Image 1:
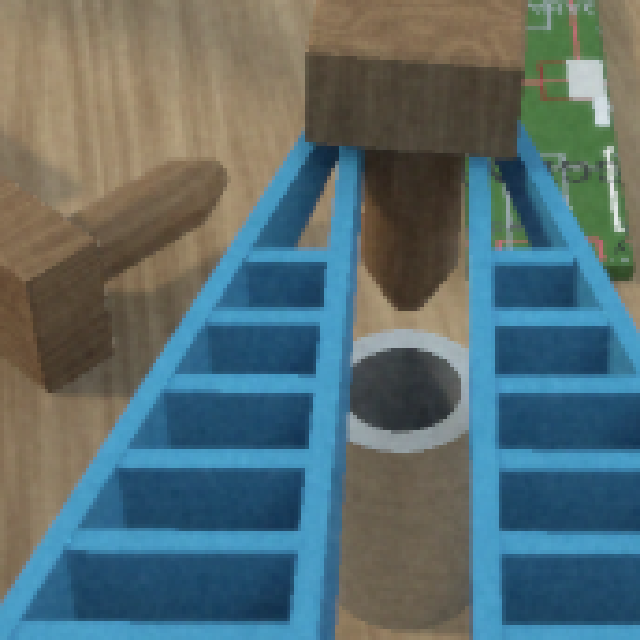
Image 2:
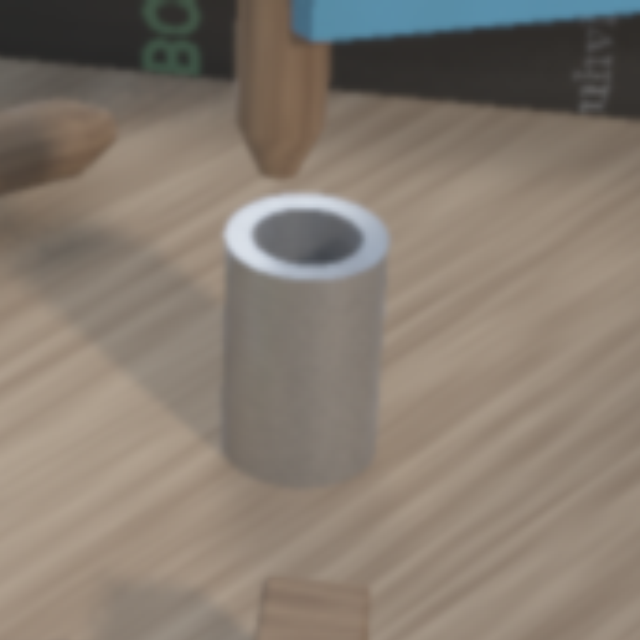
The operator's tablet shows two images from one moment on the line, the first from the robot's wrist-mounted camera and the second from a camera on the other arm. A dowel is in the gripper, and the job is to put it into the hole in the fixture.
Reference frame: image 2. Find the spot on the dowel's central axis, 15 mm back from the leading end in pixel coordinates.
(284, 20)

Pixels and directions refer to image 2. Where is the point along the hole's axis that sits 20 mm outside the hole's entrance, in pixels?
(315, 47)

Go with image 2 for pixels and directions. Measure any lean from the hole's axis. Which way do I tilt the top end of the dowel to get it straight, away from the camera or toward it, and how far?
Toward the camera, 4 degrees

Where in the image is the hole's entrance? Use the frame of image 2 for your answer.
(307, 236)

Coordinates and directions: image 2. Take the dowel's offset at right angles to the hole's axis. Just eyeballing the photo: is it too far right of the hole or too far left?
It's too far left.

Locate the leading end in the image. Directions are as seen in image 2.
(278, 171)

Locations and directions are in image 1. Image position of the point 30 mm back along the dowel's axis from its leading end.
(421, 23)

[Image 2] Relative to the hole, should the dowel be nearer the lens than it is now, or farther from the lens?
Farther

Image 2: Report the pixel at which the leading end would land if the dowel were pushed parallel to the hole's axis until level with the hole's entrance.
(275, 244)

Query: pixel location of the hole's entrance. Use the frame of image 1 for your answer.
(402, 388)

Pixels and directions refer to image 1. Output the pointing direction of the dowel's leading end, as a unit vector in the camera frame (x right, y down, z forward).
[-0.05, 0.77, 0.63]

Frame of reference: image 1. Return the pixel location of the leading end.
(407, 296)

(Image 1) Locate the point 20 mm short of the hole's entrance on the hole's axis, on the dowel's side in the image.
(398, 216)

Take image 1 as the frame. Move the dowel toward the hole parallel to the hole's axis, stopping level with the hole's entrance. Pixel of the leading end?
(408, 362)
